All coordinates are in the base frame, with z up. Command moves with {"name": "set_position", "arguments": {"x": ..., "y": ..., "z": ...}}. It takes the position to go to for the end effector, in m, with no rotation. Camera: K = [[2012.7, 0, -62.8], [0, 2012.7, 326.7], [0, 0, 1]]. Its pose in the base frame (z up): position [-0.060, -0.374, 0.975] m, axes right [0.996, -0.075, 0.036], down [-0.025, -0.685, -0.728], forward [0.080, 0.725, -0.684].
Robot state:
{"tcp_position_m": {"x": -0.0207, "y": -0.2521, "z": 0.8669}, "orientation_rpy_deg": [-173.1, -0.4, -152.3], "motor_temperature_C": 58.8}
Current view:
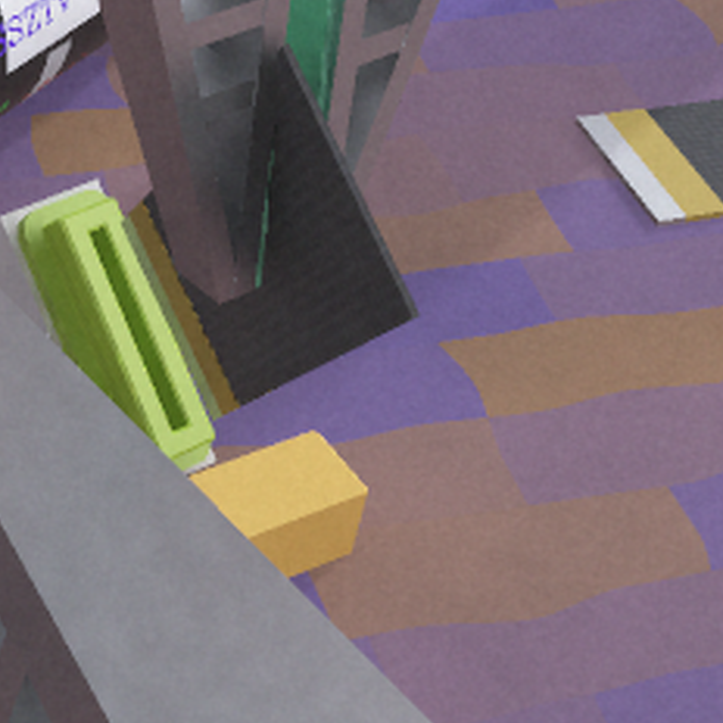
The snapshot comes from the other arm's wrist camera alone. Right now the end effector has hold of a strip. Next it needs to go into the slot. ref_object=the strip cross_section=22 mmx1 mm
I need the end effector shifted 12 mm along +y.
{"name": "set_position", "arguments": {"x": -0.0207, "y": -0.2401, "z": 0.8669}}
